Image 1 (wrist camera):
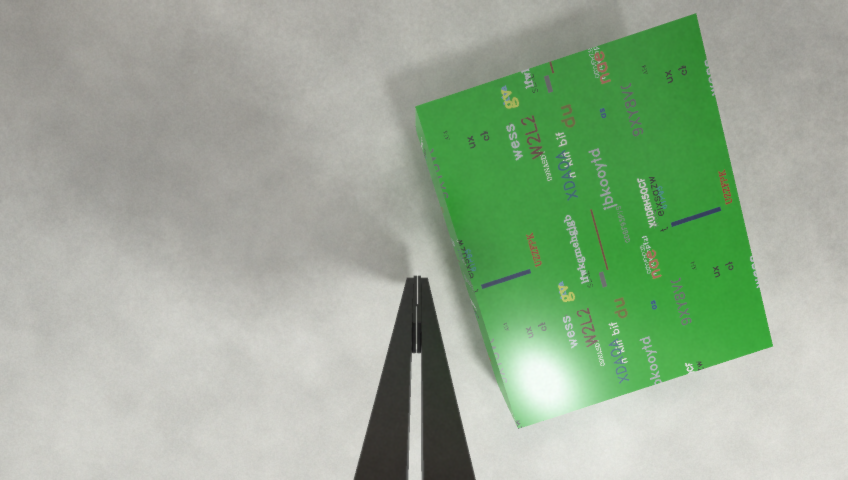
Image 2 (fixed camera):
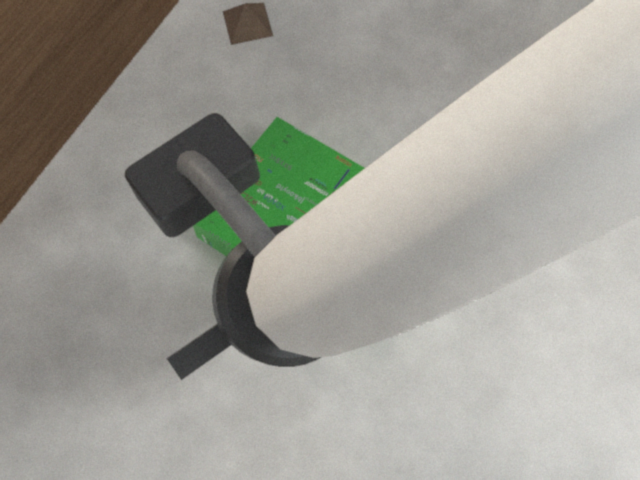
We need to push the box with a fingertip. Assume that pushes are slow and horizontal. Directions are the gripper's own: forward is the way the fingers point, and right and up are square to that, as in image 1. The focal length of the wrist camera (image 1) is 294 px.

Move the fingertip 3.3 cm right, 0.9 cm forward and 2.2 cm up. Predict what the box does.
It slides, and turns clockwise by about 10° (seen from above).
